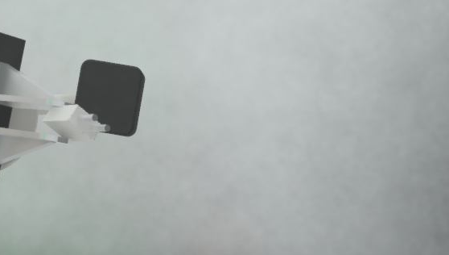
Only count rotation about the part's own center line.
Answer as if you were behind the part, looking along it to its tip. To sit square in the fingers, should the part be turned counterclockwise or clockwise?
Clockwise
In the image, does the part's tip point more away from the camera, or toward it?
Toward
